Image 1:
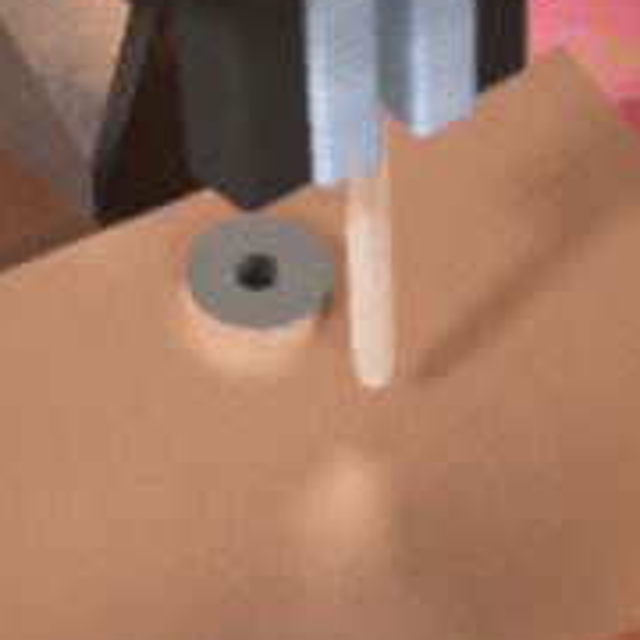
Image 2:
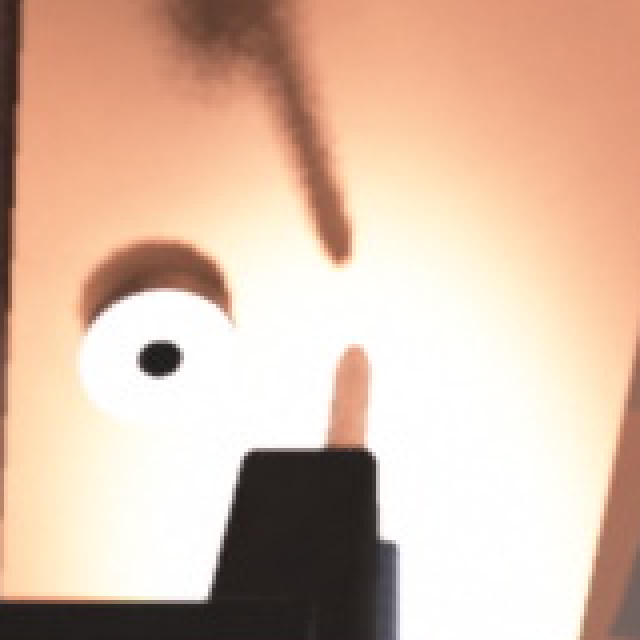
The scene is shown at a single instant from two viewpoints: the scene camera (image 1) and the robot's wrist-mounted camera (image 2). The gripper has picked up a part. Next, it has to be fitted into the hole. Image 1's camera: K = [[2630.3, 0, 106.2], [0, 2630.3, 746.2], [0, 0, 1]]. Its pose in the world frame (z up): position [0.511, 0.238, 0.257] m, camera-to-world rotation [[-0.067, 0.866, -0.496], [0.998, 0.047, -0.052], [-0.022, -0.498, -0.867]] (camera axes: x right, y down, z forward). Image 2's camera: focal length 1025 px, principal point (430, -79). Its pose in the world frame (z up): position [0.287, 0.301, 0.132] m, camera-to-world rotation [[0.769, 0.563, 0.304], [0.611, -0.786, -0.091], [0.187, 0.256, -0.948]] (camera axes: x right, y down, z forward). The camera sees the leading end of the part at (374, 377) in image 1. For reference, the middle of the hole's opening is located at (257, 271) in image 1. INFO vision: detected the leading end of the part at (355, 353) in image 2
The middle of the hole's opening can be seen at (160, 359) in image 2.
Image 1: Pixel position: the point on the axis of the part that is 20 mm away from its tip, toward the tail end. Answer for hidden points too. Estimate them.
(368, 226)
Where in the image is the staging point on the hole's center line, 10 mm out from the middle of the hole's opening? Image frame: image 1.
(260, 209)
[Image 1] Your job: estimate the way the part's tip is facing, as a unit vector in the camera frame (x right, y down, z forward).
[0.11, 0.63, 0.77]
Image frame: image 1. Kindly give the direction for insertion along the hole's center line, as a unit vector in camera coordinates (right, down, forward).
[0.02, 0.50, 0.87]
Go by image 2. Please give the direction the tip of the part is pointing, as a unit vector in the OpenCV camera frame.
[0.00, -0.24, 0.97]
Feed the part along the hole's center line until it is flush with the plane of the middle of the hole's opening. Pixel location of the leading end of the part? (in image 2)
(352, 335)
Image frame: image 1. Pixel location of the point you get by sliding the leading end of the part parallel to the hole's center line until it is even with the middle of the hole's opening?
(372, 395)
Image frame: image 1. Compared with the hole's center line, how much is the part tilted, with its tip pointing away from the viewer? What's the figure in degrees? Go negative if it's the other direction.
-9.2
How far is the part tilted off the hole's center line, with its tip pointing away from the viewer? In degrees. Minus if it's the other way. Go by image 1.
-9.2
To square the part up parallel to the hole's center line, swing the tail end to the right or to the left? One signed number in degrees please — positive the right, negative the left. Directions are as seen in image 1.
5.9
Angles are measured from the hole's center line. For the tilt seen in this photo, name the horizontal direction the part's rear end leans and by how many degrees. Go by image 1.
Left, 5.9°
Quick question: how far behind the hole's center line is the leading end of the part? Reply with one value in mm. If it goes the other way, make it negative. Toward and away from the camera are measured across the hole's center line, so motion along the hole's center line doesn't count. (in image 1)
-16
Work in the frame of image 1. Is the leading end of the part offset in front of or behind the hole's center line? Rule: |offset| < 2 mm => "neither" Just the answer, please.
in front
